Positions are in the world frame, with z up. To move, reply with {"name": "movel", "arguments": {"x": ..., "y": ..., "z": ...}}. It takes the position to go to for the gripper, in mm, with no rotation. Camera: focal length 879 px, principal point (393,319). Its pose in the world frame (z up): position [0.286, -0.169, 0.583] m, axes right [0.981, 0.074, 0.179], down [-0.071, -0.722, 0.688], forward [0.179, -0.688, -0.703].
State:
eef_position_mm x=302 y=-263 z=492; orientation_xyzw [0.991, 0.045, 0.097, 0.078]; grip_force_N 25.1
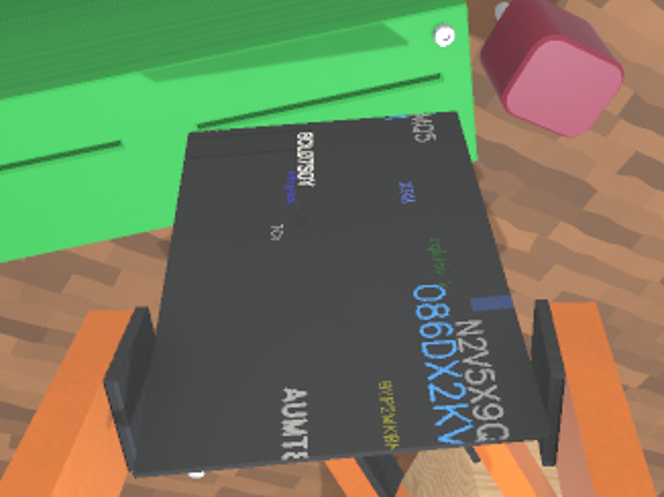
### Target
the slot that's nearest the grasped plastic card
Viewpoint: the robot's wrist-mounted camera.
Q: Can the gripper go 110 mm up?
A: {"name": "movel", "arguments": {"x": 302, "y": -263, "z": 602}}
